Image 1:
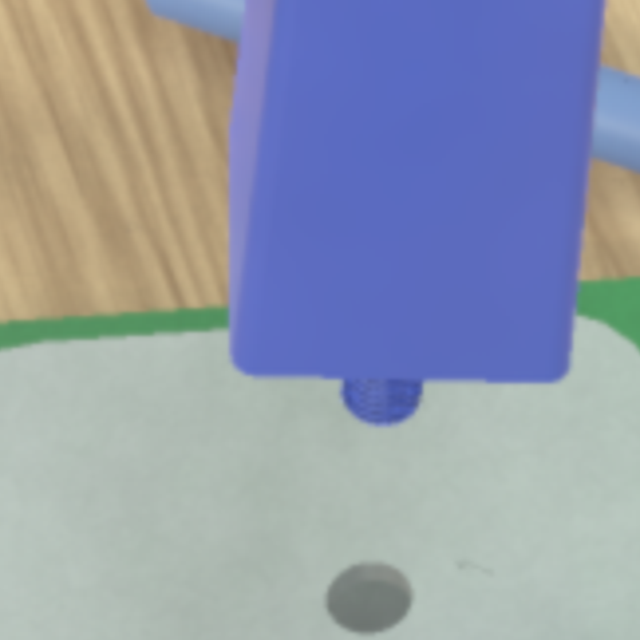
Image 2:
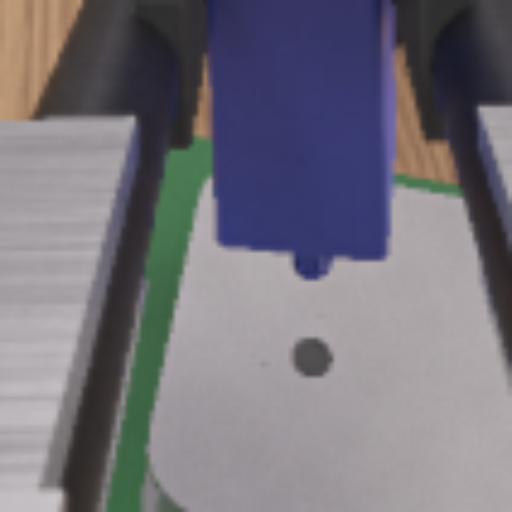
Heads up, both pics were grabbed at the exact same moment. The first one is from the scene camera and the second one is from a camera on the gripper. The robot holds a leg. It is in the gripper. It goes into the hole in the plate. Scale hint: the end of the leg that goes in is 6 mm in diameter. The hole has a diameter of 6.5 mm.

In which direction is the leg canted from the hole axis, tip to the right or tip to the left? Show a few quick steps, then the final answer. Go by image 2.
Tip at (312, 263)
30 mm back along its center line: (307, 123)
If it were straight, that would be at (341, 133)
The difference has a component of 35.9 px to the left
At about 7.56 px/mm, that's 35.9 / 7.56 = 4.7 mm
Its top leans asin(4.7 / 30) = 9° that way, so its tip points to the right
=> right

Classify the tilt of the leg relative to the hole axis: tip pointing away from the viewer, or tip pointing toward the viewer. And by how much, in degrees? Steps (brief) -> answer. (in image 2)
Tip at (312, 263)
30 mm back along its center line: (307, 123)
If it were straight, that would be at (341, 133)
The difference has a component of 2.1 px away from the viewer
At about 6.06 px/mm, that's 2.1 / 6.06 = 0.3 mm
Its top leans asin(0.3 / 30) = 1° that way, so its tip points toward the viewer
=> 1° toward
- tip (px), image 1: (381, 394)
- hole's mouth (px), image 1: (369, 597)
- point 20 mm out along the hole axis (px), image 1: (343, 440)
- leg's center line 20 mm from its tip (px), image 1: (399, 225)
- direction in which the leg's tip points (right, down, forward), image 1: [-0.04, 0.56, 0.83]
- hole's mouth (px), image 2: (311, 357)
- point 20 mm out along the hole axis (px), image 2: (329, 285)
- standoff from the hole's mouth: 25.0 mm
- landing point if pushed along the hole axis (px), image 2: (291, 354)
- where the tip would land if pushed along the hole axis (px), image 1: (412, 593)

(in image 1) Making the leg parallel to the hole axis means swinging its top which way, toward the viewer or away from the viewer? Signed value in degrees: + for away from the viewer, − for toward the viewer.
3

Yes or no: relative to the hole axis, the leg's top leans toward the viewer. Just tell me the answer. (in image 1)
yes
